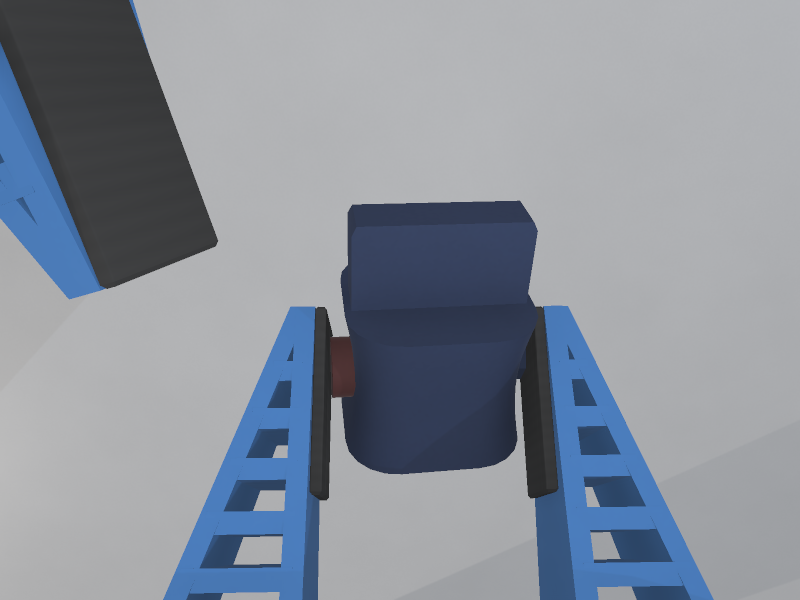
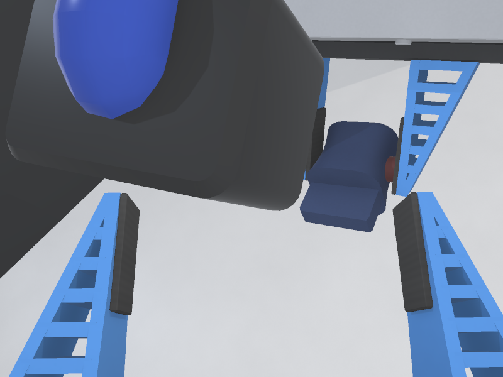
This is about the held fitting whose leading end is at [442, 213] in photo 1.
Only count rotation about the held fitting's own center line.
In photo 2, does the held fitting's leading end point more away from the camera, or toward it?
toward
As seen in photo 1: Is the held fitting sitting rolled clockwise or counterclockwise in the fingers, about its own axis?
counterclockwise
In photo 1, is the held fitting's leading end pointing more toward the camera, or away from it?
toward
